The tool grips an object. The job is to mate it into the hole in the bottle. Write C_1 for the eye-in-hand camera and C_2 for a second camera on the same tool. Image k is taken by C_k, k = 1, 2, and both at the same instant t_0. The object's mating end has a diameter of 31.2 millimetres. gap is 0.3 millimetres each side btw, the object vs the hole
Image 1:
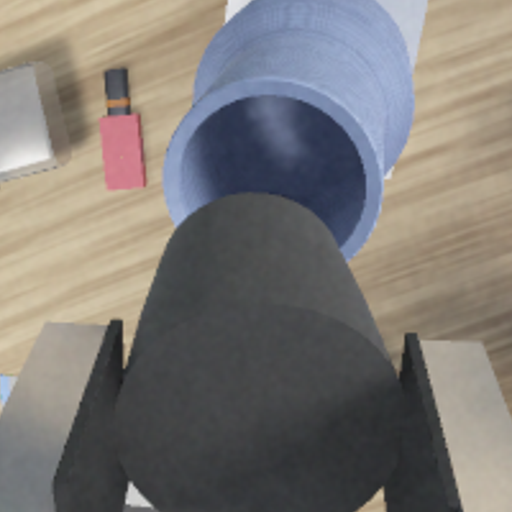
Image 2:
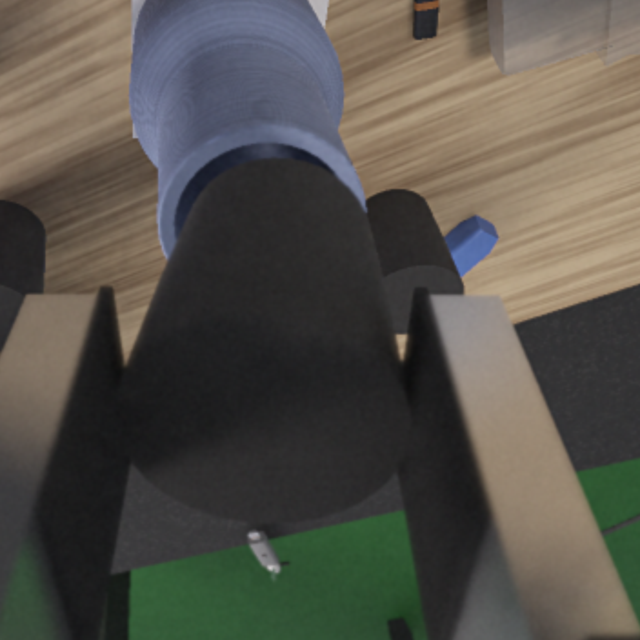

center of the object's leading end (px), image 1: [251, 279]
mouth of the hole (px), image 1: [271, 187]
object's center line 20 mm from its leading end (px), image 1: [255, 346]
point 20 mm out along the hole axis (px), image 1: [254, 232]
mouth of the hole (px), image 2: [263, 226]
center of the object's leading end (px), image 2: [278, 243]
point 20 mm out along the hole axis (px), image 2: [276, 290]
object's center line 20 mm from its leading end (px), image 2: [270, 323]
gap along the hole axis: 19.1 mm
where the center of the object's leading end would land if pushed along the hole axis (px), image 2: [264, 185]
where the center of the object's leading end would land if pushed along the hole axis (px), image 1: [267, 231]
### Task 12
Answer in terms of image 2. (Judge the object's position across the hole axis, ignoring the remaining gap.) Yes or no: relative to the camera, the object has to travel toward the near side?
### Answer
No
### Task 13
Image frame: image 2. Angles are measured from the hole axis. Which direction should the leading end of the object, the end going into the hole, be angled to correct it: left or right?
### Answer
left
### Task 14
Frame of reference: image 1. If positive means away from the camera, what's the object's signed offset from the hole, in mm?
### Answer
+7.9 mm
